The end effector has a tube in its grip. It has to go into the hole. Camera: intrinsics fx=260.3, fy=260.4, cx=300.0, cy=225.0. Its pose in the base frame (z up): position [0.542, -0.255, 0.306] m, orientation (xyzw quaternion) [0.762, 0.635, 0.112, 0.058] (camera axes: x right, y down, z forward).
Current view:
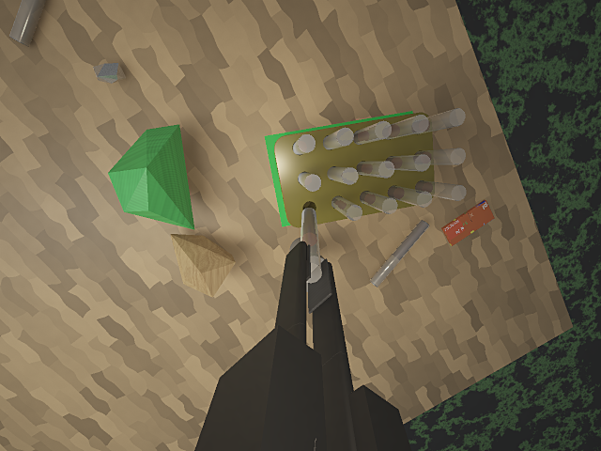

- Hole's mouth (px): [309, 208]
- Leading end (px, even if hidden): [309, 213]
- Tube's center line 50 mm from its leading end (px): [309, 238]
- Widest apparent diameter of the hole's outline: 14 px
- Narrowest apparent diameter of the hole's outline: 13 px
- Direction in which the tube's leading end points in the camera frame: [0.02, -0.37, 0.93]
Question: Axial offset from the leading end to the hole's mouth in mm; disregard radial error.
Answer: Hard to tell when looking along the axis: about 14 to 39 mm. A side view would help.
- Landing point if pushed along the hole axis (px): [306, 209]
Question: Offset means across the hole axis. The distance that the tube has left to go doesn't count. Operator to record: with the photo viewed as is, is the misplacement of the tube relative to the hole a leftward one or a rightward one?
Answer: Leftward
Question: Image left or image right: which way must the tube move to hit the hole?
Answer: Image right
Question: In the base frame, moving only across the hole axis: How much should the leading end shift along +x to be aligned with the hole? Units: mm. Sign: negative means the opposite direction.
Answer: -1.1
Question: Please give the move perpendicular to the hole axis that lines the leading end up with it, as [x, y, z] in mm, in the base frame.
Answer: [-1.1, 3.3, 0.0]
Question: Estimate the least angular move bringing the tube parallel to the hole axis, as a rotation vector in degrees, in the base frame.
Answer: [-8, -7, 0]
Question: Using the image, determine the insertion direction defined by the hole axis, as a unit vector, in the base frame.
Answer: [0.00, 0.00, -1.00]
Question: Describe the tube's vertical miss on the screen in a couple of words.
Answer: Too far down
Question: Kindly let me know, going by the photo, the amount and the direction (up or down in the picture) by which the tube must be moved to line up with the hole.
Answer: Up, 1.6 mm
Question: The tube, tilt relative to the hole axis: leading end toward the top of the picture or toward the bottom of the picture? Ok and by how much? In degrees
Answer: Up, 8°
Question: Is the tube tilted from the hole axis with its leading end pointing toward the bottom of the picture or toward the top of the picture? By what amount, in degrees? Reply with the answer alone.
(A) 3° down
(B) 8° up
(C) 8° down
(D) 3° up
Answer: B
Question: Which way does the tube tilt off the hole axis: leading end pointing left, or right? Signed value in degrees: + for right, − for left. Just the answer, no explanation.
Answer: 7
